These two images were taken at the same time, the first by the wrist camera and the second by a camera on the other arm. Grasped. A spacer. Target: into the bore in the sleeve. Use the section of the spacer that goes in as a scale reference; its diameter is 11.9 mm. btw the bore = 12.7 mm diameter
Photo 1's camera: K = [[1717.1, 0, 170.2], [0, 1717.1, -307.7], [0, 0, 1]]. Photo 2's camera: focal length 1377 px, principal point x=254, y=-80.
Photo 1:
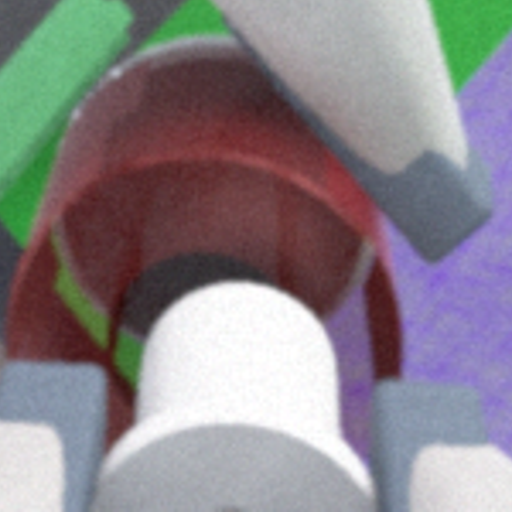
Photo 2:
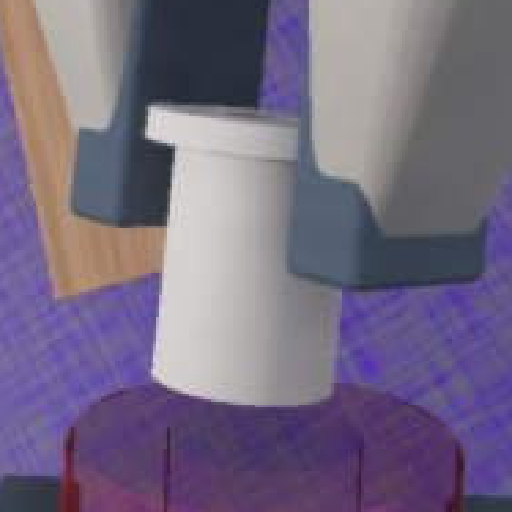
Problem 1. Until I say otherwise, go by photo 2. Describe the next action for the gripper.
Tilt the spacer's back end 4° to the left and 4° toward the viewer, pivoting on its leading end. Shift the spacer 1.6 mm to the right and 1.7 mm toward the viewer. Then push it straight in.
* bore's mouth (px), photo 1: x=203, y=347
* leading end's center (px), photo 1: x=238, y=372
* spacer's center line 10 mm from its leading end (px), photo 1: x=235, y=474
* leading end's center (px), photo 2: x=242, y=379
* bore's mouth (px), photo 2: x=264, y=434
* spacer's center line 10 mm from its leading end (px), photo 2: x=258, y=225
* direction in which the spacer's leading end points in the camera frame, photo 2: [-0.10, 0.99, -0.08]
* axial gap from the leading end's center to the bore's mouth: 2.9 mm
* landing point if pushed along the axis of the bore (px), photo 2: x=240, y=424
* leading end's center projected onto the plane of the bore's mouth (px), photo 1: x=239, y=350
